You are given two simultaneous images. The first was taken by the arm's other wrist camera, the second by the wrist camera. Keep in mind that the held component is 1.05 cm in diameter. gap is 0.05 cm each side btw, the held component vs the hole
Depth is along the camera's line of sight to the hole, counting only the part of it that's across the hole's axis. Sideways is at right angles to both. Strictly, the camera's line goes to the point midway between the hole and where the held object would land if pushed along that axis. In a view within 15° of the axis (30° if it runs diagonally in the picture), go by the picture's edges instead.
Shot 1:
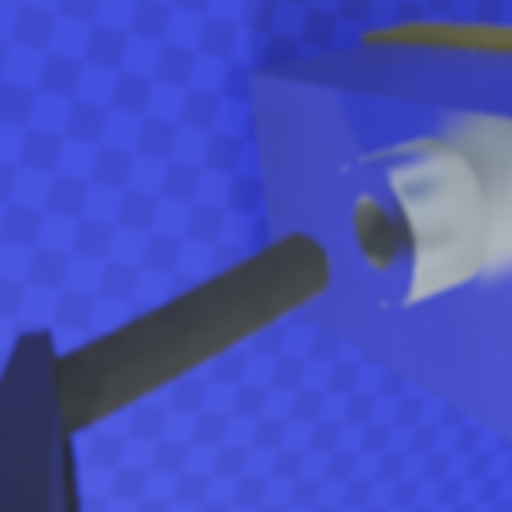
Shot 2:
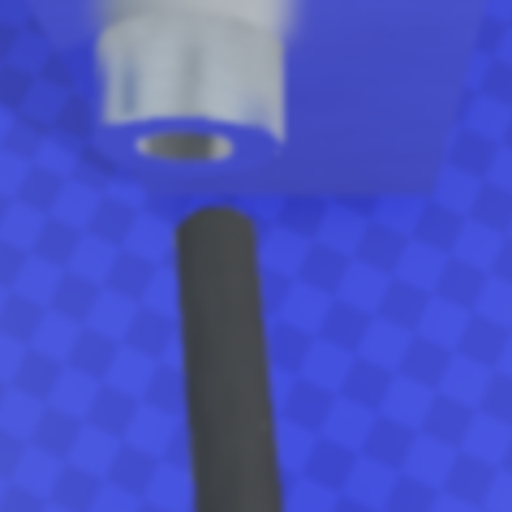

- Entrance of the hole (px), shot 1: (373, 234)
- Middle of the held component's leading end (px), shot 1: (314, 257)
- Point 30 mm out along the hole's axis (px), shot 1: (189, 291)
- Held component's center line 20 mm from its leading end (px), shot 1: (212, 317)
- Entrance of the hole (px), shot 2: (185, 147)
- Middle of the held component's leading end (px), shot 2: (213, 217)
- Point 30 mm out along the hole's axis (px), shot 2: (178, 393)
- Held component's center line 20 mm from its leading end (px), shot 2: (226, 367)
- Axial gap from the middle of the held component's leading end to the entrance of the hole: 7.4 mm
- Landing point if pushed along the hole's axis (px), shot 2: (215, 160)
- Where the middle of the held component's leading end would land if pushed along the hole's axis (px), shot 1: (355, 243)

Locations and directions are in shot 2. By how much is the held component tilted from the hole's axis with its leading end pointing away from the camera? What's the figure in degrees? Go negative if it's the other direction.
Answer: 13

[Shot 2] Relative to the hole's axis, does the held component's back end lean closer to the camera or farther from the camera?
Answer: Closer

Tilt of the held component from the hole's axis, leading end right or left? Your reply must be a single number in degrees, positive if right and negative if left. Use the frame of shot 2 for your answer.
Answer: -5

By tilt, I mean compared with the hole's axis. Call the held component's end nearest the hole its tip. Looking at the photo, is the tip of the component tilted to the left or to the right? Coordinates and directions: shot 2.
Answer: To the left.

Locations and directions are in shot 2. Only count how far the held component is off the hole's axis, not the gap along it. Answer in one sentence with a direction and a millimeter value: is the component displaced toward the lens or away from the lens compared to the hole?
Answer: It is displaced 5.1 mm away from the lens.

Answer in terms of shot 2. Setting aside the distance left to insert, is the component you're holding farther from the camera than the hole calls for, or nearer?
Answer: Farther

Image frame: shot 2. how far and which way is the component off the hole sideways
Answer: 3.7 mm right

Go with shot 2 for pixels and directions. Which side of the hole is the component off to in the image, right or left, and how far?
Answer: Right, 3.7 mm

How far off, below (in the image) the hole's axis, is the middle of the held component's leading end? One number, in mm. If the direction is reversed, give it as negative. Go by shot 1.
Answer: 0.6
